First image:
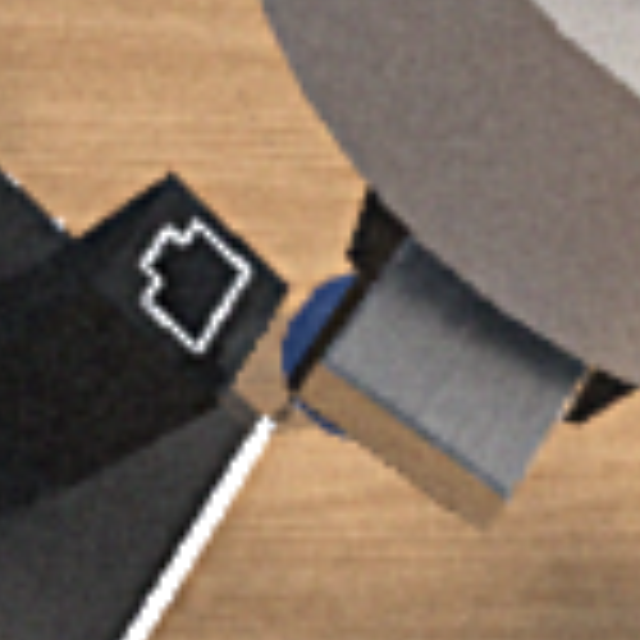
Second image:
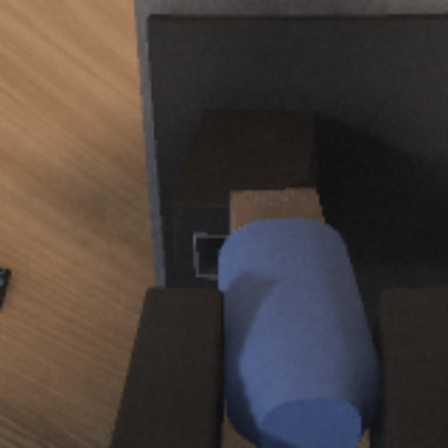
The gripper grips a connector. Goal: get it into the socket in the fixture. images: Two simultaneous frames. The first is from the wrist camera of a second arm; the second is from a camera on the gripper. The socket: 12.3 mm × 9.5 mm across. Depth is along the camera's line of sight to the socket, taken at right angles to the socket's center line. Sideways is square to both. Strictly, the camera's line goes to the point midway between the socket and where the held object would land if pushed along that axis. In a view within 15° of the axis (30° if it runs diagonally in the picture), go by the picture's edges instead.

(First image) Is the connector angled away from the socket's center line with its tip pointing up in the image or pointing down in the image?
up
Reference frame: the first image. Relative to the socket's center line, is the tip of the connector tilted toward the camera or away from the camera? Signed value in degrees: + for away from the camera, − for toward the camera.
8
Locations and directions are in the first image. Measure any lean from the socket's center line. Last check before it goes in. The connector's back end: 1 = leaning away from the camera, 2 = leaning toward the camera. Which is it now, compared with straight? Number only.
2
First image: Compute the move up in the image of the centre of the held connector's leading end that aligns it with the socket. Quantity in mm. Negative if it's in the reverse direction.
11.8
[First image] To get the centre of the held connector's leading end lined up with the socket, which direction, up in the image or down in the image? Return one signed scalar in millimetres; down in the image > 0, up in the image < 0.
-11.8
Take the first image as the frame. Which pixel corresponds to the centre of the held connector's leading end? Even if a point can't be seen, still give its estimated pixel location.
(262, 379)
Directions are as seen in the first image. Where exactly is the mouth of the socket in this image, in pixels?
(196, 286)
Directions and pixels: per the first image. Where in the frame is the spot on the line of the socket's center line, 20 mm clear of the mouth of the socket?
(308, 216)
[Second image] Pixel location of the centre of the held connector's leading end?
(273, 210)
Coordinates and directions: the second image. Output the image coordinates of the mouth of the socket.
(239, 257)
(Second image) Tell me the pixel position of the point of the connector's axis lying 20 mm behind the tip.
(285, 284)
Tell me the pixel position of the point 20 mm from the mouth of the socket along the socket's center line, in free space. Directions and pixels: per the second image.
(219, 341)
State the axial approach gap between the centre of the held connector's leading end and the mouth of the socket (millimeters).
3.1 mm
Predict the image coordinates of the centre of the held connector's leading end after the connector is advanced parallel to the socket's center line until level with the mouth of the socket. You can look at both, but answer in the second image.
(275, 198)
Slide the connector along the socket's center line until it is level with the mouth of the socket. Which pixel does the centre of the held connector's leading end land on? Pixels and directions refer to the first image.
(245, 388)
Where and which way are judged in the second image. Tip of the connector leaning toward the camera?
No
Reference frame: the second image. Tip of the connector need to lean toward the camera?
Yes
